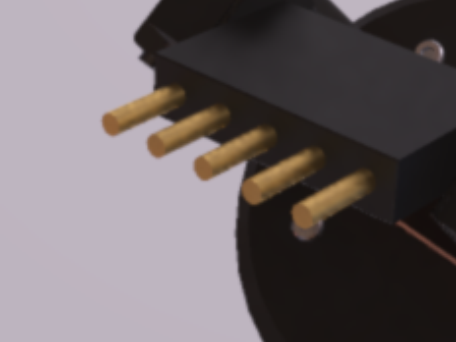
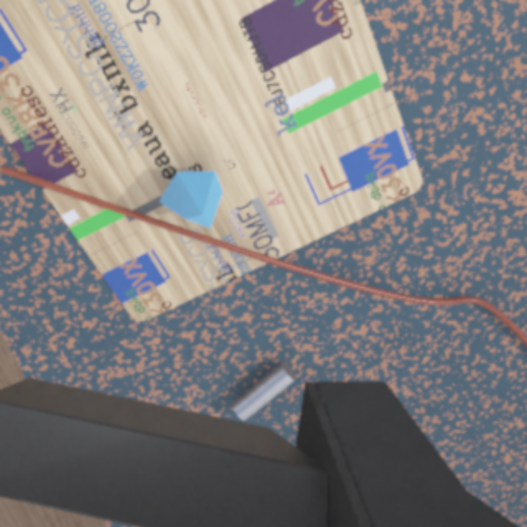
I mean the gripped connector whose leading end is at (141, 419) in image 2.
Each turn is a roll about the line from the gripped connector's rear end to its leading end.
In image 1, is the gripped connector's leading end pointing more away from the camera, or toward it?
Toward
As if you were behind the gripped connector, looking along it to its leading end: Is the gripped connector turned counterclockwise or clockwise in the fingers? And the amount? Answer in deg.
10° clockwise
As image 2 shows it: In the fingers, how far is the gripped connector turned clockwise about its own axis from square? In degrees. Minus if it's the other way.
+10
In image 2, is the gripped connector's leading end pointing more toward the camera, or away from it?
Away
